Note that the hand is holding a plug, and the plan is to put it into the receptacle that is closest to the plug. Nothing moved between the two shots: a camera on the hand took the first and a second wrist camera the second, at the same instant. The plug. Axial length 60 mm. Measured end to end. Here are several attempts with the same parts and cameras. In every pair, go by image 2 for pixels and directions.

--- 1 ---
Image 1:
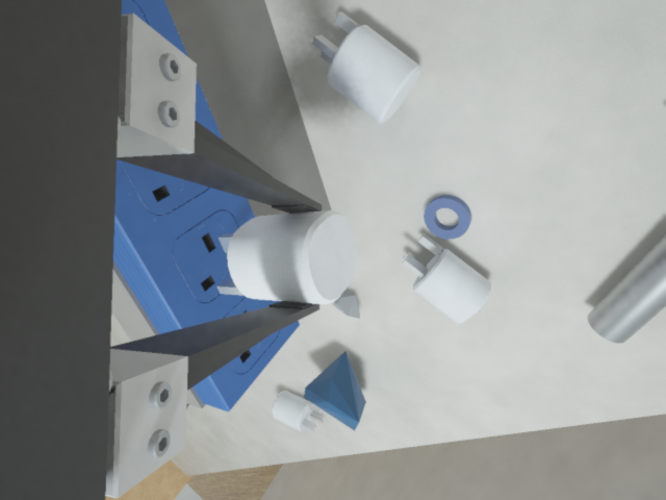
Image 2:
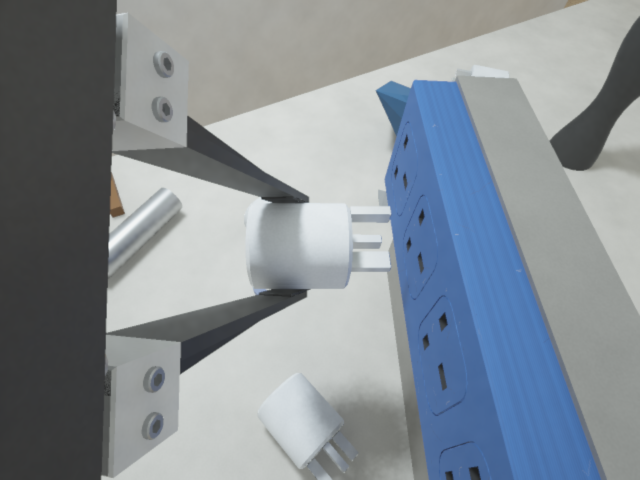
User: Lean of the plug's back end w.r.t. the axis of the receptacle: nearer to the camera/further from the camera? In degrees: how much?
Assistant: further, 0.7 degrees
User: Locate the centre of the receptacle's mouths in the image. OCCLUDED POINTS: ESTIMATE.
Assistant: [418, 248]

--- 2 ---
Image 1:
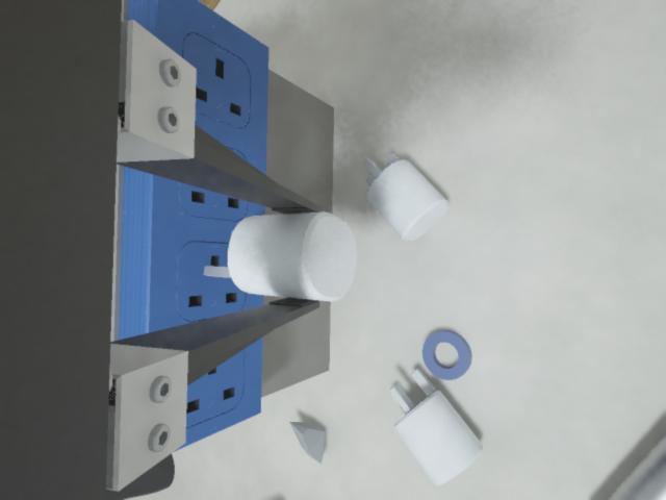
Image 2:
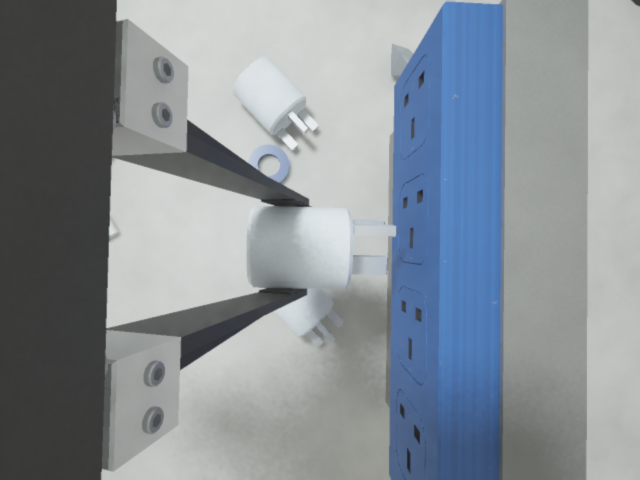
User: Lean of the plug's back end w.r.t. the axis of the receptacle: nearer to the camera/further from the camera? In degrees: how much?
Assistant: nearer, 0.2 degrees
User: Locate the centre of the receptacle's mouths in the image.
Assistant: [411, 221]

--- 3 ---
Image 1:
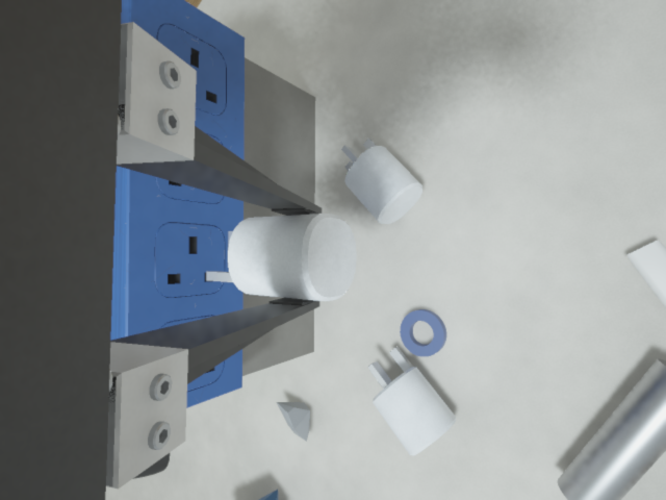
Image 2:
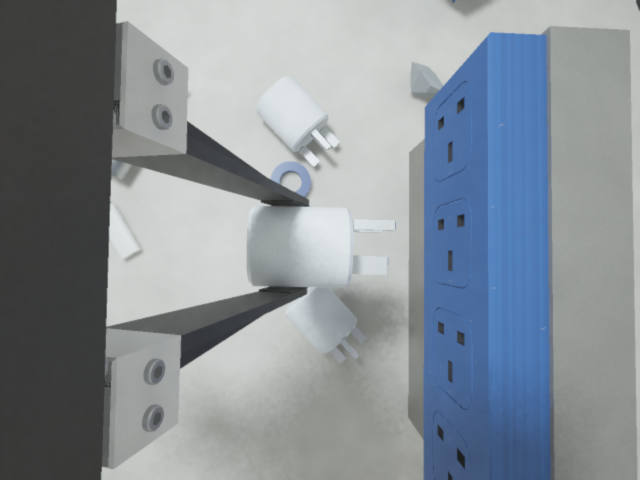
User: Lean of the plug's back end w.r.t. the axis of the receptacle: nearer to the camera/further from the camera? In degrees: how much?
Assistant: 0.0 degrees
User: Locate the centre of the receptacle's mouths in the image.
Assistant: [450, 243]

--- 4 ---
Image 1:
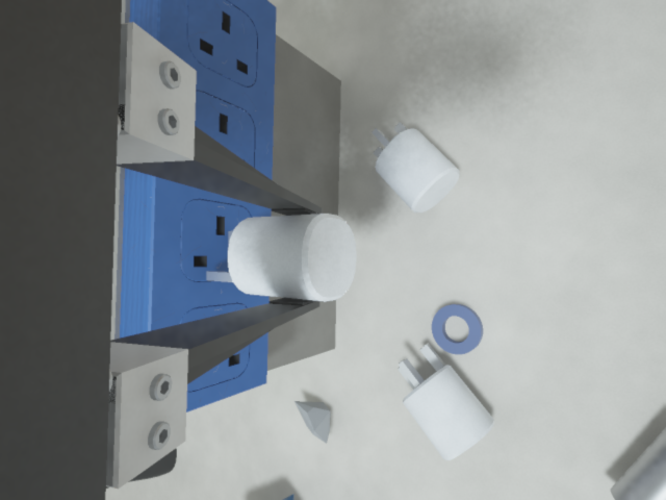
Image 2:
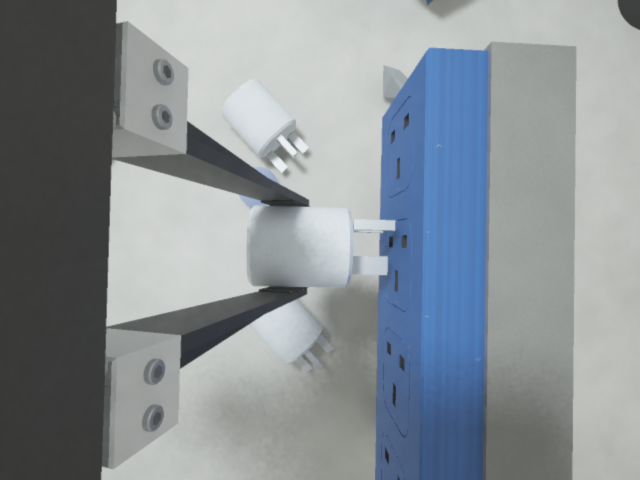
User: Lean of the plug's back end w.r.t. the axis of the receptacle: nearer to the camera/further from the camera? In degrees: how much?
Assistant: 0.0 degrees
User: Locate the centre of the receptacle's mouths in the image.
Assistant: [396, 263]

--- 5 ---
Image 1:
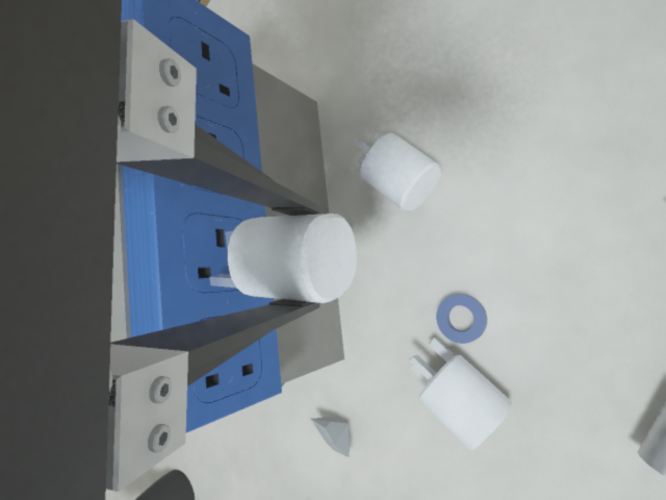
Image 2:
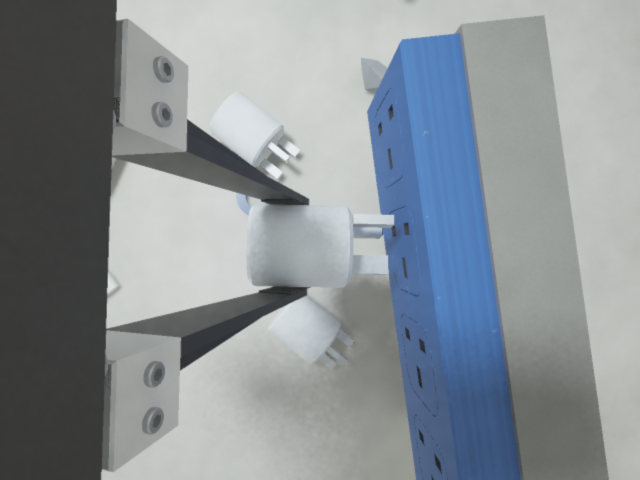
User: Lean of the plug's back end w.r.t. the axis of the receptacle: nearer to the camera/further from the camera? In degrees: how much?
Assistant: nearer, 1.2 degrees
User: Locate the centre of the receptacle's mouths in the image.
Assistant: [402, 251]

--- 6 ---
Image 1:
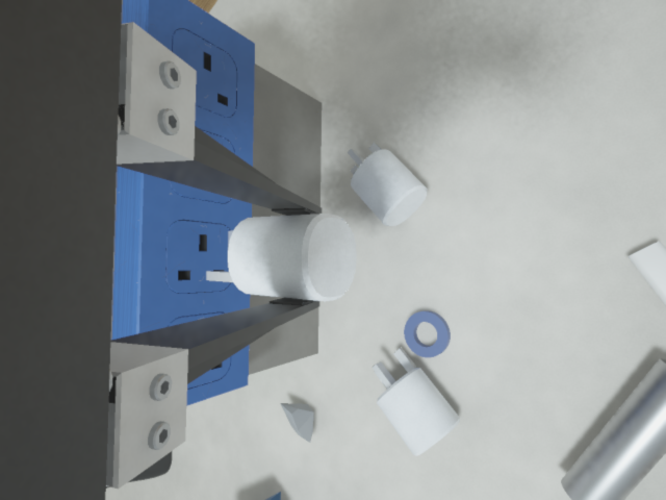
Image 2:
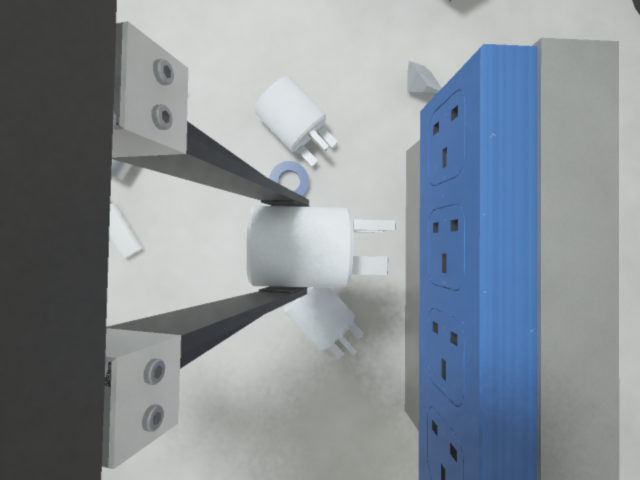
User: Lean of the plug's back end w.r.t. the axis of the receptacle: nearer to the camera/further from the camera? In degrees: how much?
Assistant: further, 0.2 degrees
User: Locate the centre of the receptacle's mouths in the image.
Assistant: [444, 247]
